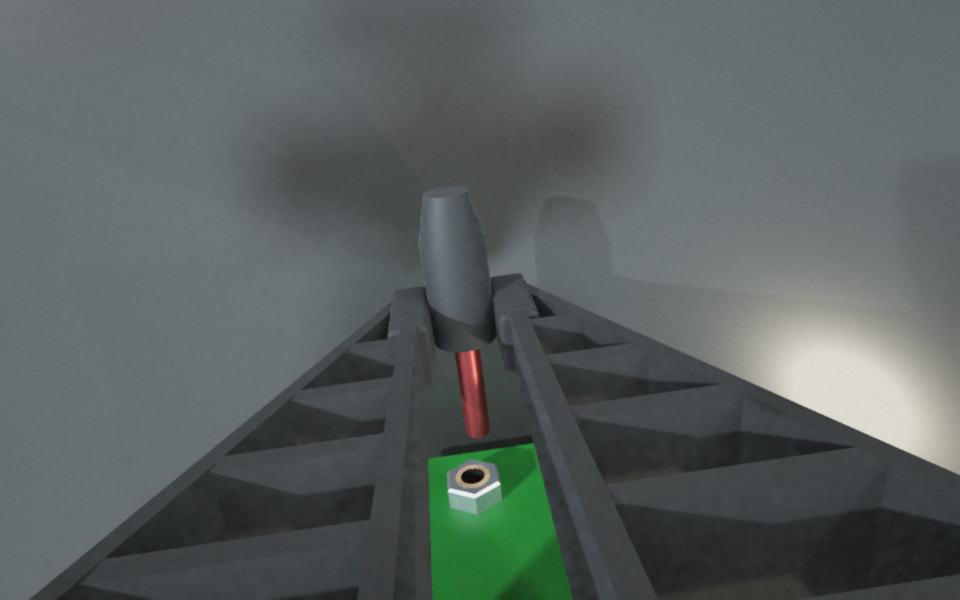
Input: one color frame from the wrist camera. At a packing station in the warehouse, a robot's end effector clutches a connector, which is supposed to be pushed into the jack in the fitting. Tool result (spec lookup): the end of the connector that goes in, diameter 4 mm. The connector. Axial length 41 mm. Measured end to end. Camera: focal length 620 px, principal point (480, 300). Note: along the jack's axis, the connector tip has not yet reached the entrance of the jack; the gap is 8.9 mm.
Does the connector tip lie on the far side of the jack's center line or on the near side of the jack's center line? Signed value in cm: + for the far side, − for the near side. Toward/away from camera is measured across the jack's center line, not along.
-0.05
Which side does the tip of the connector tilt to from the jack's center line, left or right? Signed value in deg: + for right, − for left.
0
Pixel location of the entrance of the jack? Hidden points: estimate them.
(472, 476)
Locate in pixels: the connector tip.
(478, 433)
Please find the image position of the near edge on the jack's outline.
(473, 484)
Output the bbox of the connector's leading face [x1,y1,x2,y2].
[470, 428, 487, 438]
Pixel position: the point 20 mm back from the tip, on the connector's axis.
(463, 325)
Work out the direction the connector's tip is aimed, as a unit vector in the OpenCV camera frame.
[0.11, 0.91, 0.39]
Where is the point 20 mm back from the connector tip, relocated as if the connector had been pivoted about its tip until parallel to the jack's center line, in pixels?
(463, 325)
